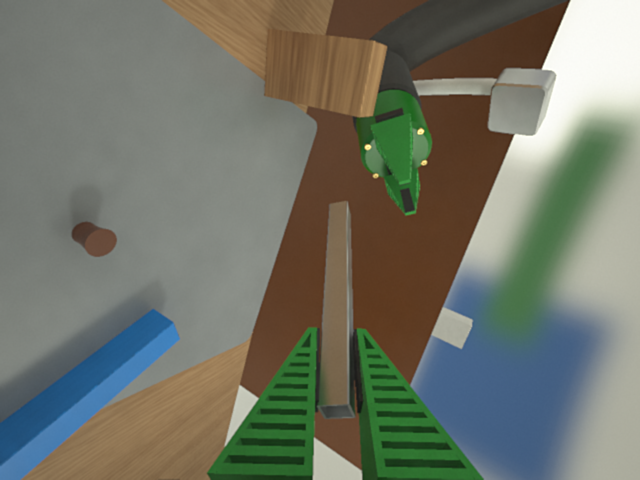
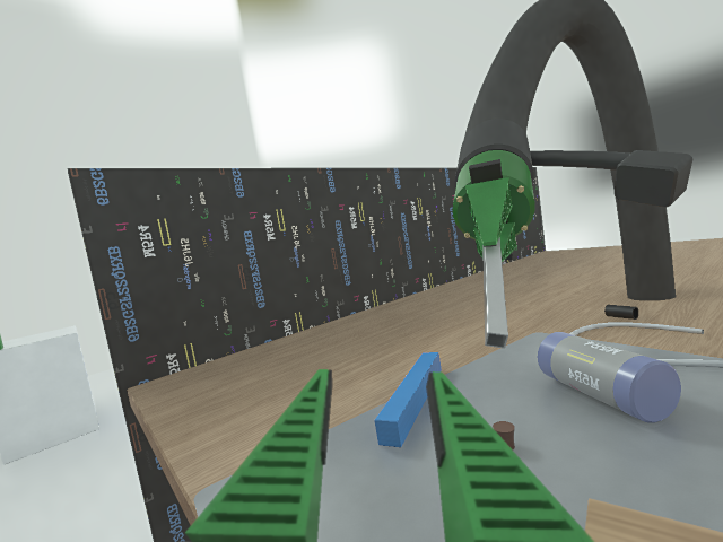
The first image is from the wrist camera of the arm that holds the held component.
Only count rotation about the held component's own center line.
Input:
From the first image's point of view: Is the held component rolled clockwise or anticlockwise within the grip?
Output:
Anticlockwise
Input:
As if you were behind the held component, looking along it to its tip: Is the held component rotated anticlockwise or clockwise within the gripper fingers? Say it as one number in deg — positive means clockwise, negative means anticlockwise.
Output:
-16
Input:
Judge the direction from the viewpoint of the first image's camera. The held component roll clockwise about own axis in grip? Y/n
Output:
No
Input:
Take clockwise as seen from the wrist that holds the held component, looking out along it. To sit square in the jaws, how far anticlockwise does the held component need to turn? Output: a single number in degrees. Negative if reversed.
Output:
-16
